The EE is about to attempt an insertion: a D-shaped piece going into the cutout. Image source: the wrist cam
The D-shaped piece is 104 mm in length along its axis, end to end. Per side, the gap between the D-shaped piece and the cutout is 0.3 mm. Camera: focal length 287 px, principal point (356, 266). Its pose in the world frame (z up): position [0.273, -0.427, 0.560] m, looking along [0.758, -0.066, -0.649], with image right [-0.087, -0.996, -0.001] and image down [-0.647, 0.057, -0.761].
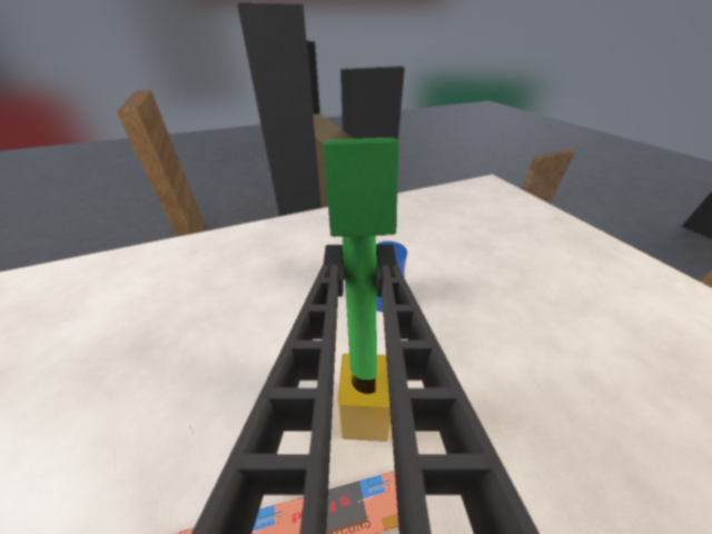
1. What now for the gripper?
Swing the D-shaped piece's upper end 3° to the right and 16° toward the viewer, pivoting on its bottom. Roll it 3° clockwise, as seen from its upper end. Shift the D-shaped piece 1.4 mm away from the viewer. Then guide it straight in.

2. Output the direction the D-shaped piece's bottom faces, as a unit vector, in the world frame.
[-0.27, -0.01, -0.96]

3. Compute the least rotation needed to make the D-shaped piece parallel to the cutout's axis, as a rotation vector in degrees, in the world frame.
[1, -16, 0]

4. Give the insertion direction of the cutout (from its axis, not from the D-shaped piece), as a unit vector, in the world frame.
[0.00, 0.00, -1.00]

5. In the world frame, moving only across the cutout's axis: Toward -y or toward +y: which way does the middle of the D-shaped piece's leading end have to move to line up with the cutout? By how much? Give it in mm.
0.7 mm -y

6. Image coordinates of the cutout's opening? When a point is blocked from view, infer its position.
(367, 378)

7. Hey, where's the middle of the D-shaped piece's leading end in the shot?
(366, 366)

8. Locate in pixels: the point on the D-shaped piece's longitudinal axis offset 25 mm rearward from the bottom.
(365, 325)

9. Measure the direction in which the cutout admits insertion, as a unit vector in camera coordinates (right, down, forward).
[0.00, 0.76, 0.65]

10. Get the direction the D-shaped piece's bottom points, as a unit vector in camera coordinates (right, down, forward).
[0.04, 0.91, 0.42]

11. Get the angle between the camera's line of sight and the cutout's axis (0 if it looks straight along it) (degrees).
28

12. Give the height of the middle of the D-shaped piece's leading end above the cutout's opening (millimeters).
14.0

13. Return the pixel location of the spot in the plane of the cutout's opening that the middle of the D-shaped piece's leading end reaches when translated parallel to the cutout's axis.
(366, 380)

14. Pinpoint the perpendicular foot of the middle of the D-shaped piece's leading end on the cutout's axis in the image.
(367, 363)
